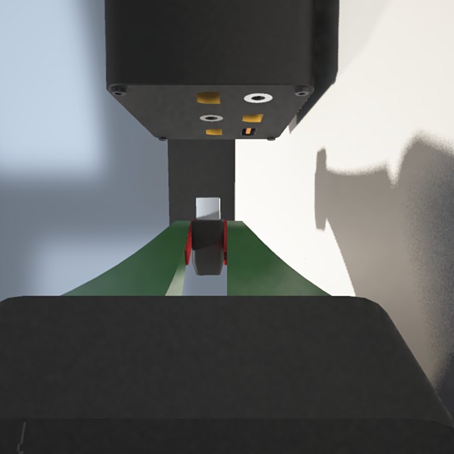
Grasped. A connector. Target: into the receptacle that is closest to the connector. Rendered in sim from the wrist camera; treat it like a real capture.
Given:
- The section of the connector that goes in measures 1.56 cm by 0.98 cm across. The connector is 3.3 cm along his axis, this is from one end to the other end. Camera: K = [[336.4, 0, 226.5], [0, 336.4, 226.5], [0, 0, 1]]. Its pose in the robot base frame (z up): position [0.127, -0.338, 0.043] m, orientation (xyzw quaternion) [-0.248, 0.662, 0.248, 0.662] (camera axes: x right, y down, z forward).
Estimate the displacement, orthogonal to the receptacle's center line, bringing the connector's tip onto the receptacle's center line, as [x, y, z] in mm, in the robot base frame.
[0.0, 0.0, 0.1]
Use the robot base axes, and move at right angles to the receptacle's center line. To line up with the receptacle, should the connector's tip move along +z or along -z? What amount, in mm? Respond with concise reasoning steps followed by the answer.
Move right ≈ -0.1 mm, along [0.04, 0.03, -1.00]
Move farther from the camera ≈ 0.0 mm, along [0.79, 0.61, 0.05]
z: -0.1 × -1.0 + 0.0 × 0.05 = 0.1 mm
Answer: 0.1 mm +z
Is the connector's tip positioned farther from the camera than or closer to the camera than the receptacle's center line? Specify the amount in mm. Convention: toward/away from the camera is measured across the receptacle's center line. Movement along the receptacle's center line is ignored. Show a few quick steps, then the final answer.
Tip at [208, 197], receptacle at [207, 98]
Gap along the axis ≈ 42.7 mm
Pushed straight in, it lands at [208, 98]
Its miss has a component of 0.0 px closer to the camera
Scale that way ≈ 0.75 px/mm
Offset = 0.0 / 0.75 = 0.0 mm
Answer: 0.0 mm
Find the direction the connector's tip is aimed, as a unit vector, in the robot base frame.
[0.61, -0.79, 0.00]
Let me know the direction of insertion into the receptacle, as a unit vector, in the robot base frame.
[0.61, -0.79, 0.00]
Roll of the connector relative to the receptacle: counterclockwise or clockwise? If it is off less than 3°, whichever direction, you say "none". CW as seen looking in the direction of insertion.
none
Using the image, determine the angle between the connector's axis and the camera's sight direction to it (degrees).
89
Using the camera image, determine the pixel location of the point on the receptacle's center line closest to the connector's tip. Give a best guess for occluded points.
[208, 197]
